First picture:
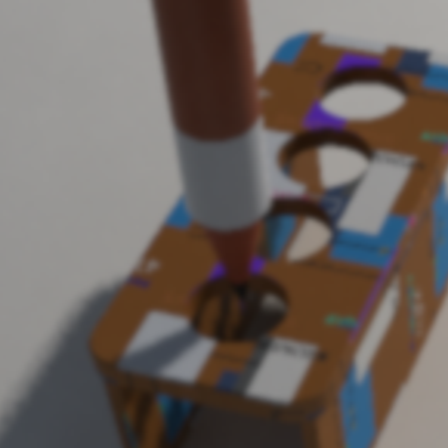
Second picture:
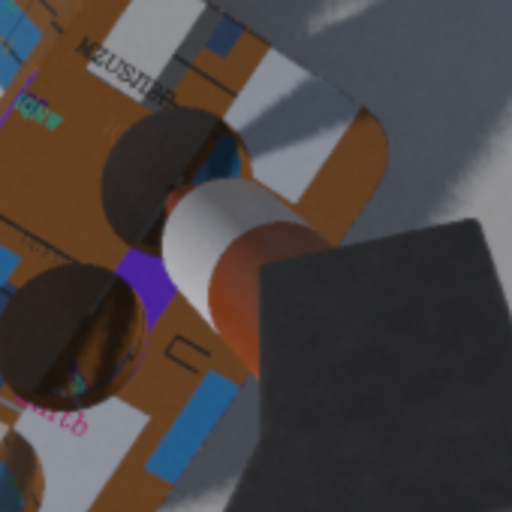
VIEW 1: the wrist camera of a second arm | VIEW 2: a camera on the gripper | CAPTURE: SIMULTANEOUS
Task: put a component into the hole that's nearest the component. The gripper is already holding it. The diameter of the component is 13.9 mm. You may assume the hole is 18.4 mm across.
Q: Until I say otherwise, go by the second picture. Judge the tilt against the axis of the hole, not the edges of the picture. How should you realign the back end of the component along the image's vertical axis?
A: Tilt it down
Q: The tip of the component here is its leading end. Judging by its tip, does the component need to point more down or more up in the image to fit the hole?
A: up
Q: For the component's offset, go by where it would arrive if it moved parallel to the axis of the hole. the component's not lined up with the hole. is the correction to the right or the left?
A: to the right
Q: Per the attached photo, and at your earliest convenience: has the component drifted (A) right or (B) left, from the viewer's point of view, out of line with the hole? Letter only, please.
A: B
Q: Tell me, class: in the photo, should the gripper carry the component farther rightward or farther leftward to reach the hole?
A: It should carry it farther rightward.
